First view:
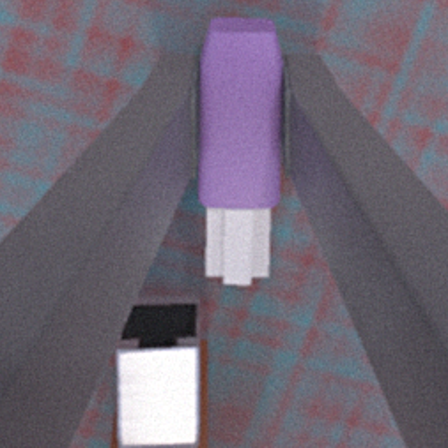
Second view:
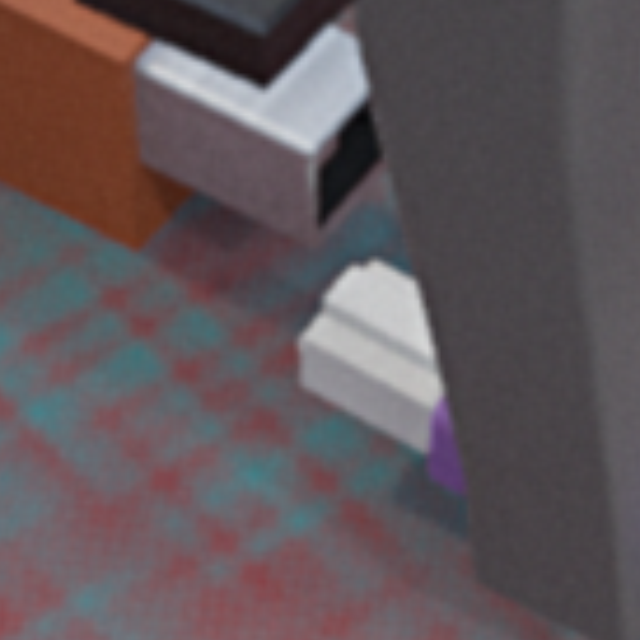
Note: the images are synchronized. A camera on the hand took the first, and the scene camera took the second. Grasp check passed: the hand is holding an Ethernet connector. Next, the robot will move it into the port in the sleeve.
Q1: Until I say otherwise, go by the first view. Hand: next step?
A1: Twist the Ethernet connector 3 degrees anticlockwise, as seen from its rear end. Move the Ethernet connector 14.6 mm to the left and 4.6 mm toward the viewer. Then push it straight in.
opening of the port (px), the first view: [160, 321]
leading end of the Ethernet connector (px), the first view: [237, 266]
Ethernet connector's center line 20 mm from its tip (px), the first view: [239, 168]
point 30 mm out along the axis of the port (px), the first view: [158, 171]
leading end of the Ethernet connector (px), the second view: [335, 321]
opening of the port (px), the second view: [357, 155]
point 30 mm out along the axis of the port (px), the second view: [630, 290]
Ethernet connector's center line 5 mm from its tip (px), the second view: [380, 345]
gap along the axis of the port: 7.3 mm
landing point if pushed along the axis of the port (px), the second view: [270, 288]
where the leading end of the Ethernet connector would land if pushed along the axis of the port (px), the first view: [237, 300]
